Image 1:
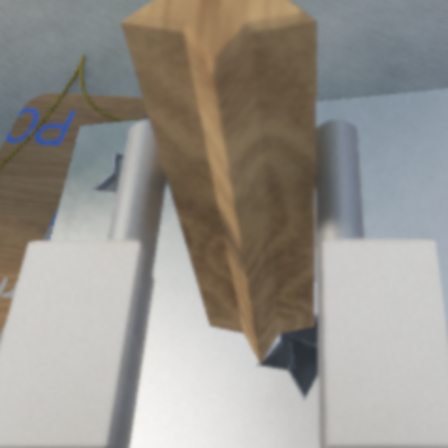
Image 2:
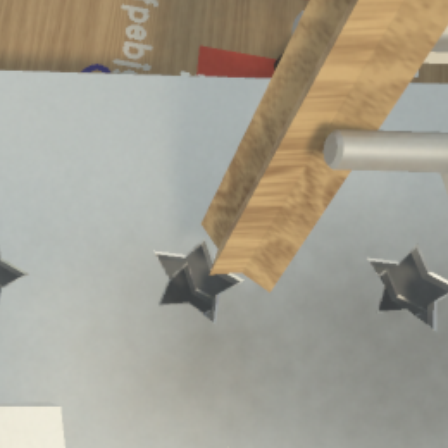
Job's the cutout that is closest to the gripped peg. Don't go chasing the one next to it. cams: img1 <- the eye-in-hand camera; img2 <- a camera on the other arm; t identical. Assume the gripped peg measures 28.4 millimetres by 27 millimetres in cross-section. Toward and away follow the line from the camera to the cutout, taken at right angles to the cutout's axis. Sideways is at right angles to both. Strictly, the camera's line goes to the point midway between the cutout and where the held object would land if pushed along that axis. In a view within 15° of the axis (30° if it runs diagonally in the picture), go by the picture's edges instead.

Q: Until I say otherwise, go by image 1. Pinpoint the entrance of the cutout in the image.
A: (304, 346)

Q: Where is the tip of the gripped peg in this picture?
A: (262, 311)

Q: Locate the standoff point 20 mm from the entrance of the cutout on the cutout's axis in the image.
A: (293, 322)

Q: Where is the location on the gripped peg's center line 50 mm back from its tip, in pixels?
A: (250, 221)

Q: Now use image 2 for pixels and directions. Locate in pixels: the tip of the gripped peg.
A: (244, 251)

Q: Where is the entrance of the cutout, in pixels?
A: (195, 279)

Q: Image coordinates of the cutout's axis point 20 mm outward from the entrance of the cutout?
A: (212, 257)

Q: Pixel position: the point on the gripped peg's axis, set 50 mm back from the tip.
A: (303, 151)

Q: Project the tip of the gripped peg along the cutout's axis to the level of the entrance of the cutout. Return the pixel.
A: (208, 294)

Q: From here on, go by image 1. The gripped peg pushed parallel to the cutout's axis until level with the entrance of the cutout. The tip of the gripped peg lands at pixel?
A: (287, 359)

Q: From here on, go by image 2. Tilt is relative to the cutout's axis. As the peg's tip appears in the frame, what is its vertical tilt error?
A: Tip tilted down

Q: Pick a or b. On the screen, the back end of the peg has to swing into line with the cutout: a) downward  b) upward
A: a

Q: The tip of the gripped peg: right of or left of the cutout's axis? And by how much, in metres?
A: right, 0.0035 m

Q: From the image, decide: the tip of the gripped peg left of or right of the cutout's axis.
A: right

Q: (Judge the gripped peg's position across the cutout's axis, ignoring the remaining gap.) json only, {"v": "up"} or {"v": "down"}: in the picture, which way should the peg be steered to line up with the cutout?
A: {"v": "up"}

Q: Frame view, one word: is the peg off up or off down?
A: down

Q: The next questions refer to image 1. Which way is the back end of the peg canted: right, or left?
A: It's canted right.

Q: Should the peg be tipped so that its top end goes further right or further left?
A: left

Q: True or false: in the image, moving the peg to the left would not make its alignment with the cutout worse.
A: False

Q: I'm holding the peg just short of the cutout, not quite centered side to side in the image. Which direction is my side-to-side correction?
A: Rightward.
